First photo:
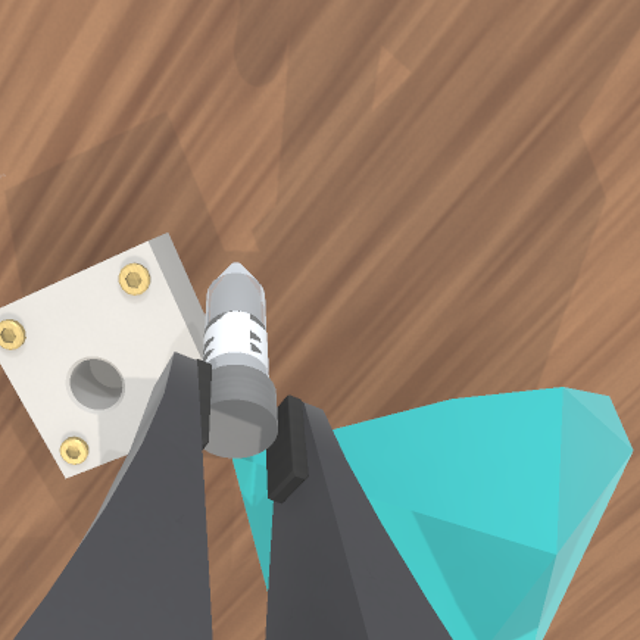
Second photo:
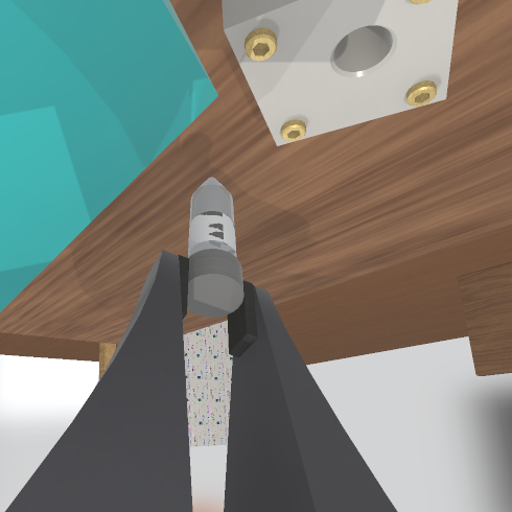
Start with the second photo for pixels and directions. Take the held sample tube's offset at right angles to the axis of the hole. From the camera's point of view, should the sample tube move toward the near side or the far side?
Toward the near side.
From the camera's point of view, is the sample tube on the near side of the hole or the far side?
The far side.
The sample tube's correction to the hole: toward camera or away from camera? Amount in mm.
Toward camera, 18.9 mm.
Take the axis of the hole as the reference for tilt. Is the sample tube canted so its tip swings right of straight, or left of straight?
Left
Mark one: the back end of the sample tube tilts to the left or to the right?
right
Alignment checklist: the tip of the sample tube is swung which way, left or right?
left
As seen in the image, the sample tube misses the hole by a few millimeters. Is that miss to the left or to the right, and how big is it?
To the left, 35.3 mm
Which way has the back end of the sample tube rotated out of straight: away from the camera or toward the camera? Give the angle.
Toward the camera, 27°
